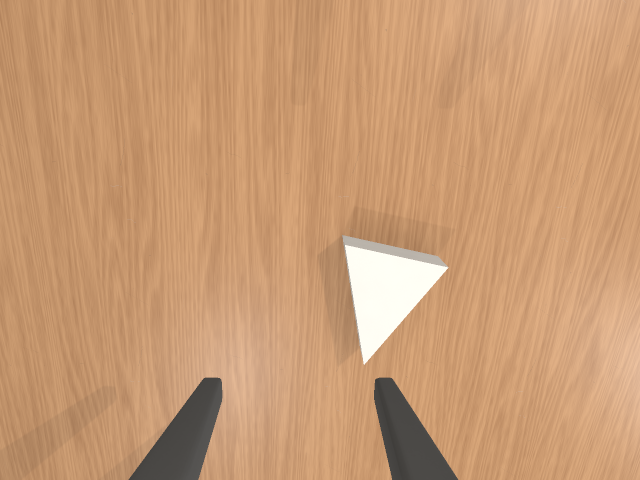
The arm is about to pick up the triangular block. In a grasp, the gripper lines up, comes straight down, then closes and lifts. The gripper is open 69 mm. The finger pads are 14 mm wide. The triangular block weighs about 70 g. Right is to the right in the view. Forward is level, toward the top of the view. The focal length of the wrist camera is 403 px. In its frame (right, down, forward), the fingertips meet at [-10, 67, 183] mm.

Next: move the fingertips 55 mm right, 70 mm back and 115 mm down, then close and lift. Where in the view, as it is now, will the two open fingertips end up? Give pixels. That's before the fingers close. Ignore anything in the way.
[329, 367] and [417, 367]

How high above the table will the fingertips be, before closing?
12 mm

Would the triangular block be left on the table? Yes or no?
Yes
